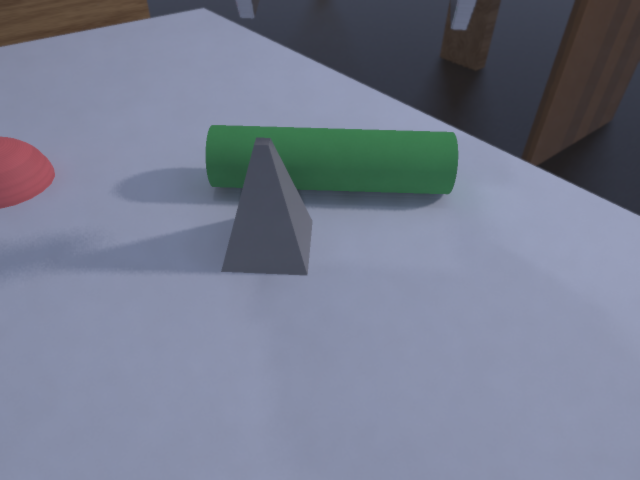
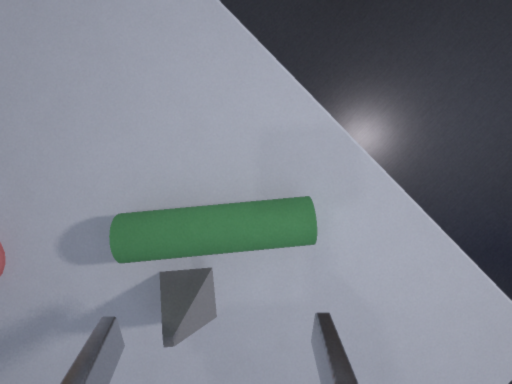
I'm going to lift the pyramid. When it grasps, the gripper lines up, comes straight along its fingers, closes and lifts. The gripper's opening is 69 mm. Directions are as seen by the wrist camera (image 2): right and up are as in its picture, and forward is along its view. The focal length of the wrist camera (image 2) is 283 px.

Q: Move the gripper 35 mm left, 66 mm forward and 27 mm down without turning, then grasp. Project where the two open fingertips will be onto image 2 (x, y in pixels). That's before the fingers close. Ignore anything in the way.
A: (114, 322) and (231, 320)

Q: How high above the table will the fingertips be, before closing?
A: 27 mm

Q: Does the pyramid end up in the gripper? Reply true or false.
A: true
